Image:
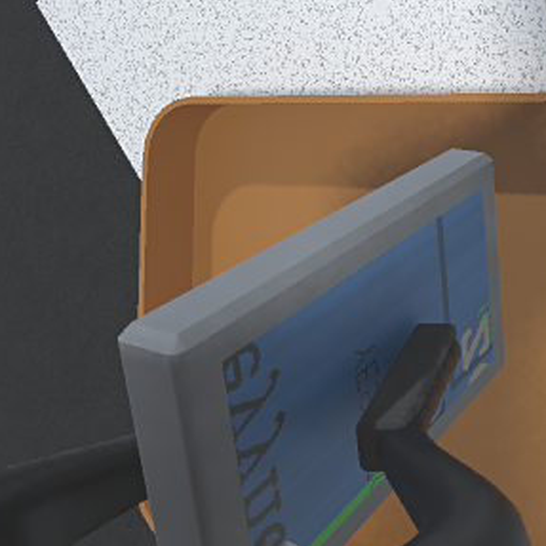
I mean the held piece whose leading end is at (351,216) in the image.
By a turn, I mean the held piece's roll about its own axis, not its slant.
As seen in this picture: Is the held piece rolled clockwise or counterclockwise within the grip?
clockwise

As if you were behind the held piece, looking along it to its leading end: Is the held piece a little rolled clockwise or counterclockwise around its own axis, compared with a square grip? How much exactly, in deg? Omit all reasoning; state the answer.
counterclockwise, 18 degrees

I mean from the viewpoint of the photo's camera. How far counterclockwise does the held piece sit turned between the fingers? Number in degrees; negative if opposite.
-18
